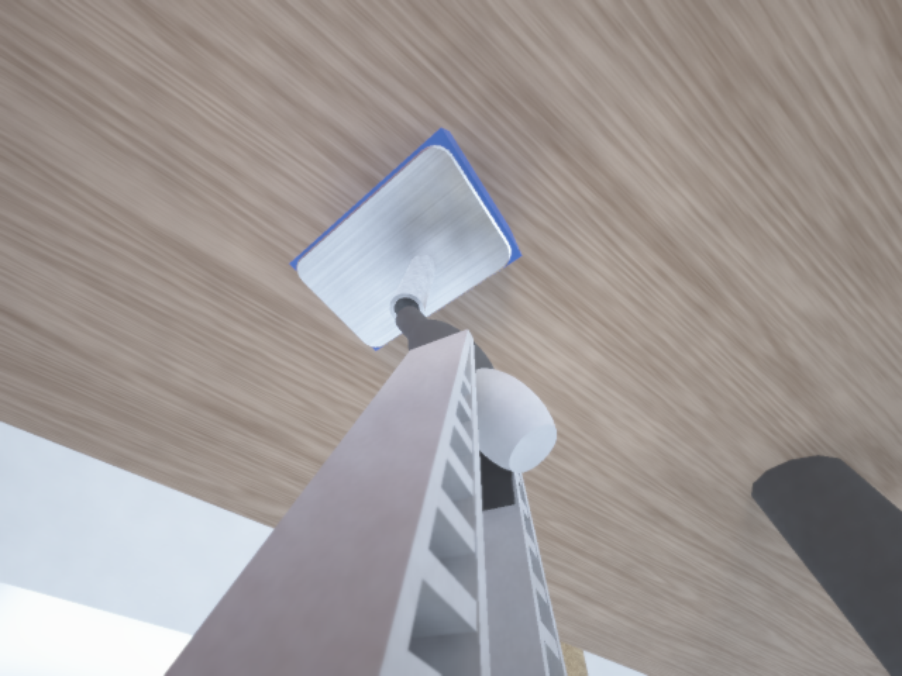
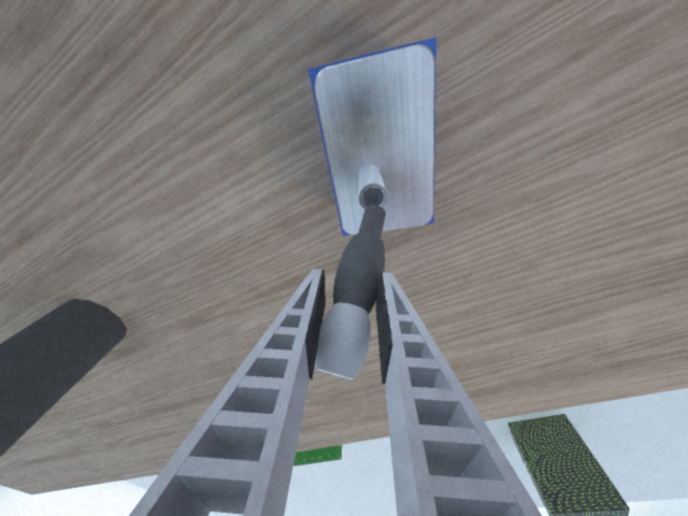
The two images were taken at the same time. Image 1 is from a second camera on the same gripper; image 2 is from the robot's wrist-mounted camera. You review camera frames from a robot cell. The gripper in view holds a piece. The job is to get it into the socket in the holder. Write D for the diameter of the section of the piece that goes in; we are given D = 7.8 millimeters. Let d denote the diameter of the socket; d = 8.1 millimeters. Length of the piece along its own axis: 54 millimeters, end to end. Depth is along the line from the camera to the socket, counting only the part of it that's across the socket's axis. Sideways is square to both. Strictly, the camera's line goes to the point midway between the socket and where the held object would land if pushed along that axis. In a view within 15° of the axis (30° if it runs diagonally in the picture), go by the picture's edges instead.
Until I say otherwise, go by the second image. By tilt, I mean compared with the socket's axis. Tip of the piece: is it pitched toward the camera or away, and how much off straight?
Toward, 27°
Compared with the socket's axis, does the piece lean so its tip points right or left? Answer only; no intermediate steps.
right
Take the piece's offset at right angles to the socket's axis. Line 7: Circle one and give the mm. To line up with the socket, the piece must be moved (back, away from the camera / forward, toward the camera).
Forward, toward the camera, 3 mm
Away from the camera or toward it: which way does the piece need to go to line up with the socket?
toward
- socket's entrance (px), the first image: [406, 309]
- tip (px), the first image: [407, 318]
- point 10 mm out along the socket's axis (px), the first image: [400, 324]
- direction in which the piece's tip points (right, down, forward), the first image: [-0.47, -0.43, 0.77]
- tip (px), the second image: [375, 212]
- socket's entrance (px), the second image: [373, 197]
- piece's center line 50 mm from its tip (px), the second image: [339, 357]
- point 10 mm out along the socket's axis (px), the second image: [374, 206]
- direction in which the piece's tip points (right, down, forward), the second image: [0.25, -0.85, 0.47]
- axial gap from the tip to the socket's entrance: 9 mm
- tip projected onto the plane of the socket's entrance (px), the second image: [374, 204]
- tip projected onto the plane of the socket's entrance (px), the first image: [412, 305]
